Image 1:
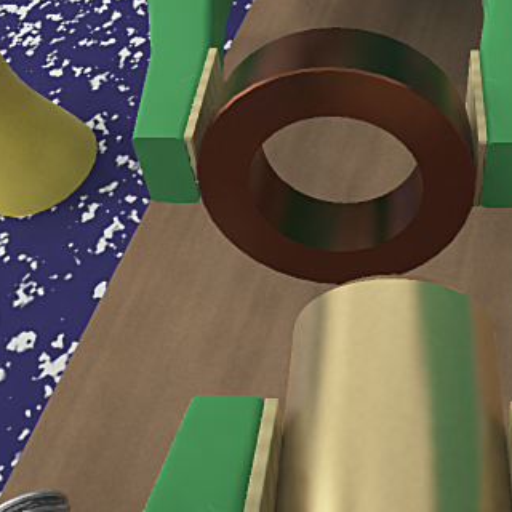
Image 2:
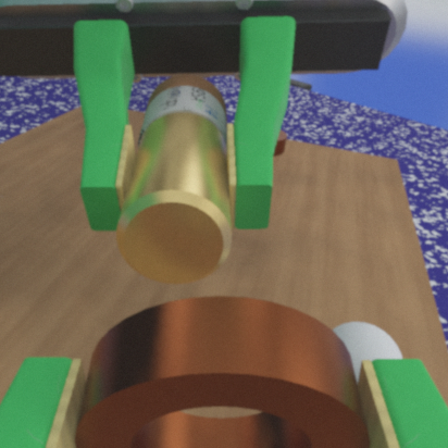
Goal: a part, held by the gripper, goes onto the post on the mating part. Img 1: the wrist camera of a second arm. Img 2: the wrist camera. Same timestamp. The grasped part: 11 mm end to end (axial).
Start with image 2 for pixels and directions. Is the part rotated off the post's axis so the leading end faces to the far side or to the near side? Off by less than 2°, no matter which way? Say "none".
near side

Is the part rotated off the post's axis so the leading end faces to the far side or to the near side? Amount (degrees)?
near side, 9.3°

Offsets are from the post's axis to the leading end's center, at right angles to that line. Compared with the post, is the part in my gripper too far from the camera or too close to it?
It's too far from the camera.

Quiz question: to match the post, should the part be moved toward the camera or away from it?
Toward it
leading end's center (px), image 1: (335, 188)
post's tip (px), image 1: (394, 323)
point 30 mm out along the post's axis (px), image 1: (395, 132)
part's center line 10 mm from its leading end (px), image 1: (341, 145)
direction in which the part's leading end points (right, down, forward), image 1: [-0.03, 0.56, -0.83]
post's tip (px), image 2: (173, 244)
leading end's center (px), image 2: (220, 377)
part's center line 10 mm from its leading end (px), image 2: (221, 445)
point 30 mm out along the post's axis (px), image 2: (160, 375)
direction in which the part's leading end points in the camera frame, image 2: [0.02, -0.62, 0.78]
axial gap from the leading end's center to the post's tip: 25 mm
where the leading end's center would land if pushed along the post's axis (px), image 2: (218, 270)
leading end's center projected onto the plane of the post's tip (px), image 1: (323, 351)

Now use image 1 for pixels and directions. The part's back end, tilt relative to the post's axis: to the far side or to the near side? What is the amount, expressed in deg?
far side, 9.3°

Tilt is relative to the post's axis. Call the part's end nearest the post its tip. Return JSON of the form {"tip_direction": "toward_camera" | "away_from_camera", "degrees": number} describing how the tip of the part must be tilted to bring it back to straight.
{"tip_direction": "away_from_camera", "degrees": 9.3}
